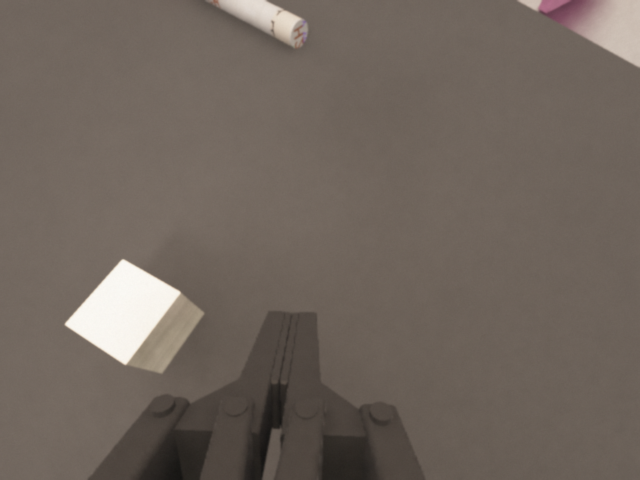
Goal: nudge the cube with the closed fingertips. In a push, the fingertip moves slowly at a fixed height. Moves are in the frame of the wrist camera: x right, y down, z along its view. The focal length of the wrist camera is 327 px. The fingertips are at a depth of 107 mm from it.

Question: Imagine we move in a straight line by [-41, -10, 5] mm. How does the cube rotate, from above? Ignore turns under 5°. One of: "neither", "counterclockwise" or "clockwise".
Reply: counterclockwise

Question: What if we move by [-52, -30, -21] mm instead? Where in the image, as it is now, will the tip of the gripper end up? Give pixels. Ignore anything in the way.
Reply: [87, 242]

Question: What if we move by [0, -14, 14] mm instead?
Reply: [295, 284]

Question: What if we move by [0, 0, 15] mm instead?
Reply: [295, 320]

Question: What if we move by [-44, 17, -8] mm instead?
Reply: [145, 394]
